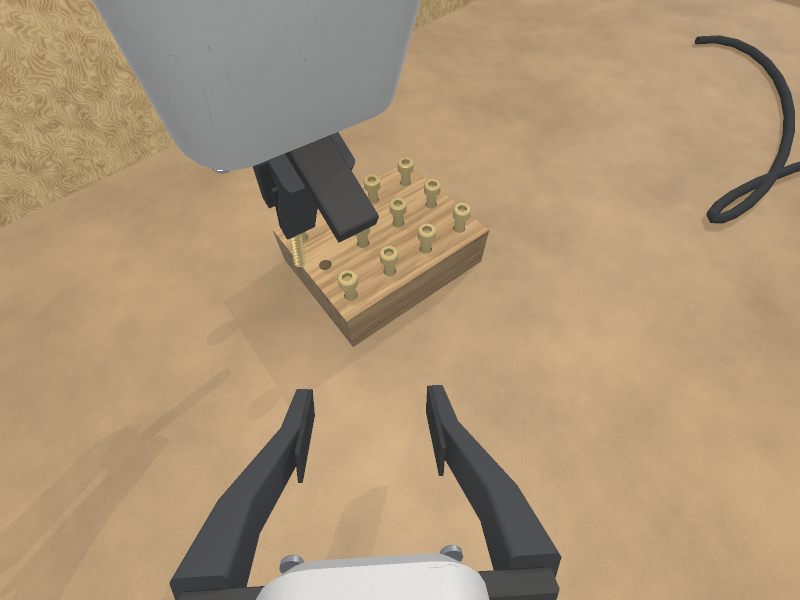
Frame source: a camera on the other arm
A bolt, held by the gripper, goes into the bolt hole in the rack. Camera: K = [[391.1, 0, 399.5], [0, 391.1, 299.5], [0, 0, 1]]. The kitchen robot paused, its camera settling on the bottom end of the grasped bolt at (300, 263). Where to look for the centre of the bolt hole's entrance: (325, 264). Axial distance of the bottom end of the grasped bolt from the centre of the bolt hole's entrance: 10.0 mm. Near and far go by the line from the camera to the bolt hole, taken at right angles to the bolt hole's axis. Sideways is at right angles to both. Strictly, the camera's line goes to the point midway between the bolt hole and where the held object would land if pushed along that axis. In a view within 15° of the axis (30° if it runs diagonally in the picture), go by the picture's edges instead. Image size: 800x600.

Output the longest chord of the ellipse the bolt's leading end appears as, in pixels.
12 px

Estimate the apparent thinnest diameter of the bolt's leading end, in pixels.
8 px

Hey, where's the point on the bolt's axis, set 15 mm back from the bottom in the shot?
(296, 240)

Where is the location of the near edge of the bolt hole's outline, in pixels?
(326, 269)

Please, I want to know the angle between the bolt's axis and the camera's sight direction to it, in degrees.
45.2 degrees

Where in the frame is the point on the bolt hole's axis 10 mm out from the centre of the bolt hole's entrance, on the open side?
(321, 252)

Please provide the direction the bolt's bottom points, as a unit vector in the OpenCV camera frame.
[-0.09, 0.64, 0.77]

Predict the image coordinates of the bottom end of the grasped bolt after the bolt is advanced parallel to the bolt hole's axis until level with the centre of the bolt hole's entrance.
(304, 275)

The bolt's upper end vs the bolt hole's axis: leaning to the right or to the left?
Right

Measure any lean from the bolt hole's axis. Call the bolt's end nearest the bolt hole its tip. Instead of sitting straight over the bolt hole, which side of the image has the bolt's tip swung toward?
Left

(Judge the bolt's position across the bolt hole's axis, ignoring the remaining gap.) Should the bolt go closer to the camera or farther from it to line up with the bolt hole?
Farther

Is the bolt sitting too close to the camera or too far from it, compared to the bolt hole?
Too close

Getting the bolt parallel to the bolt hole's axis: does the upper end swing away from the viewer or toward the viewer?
Toward

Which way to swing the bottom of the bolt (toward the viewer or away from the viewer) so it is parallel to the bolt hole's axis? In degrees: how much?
Away, 4.2 degrees

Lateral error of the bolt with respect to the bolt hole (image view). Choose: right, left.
Left

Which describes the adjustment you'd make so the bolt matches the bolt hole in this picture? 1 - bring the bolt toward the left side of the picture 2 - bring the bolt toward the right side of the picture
2

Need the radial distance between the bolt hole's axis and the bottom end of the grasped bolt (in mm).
12.2 mm
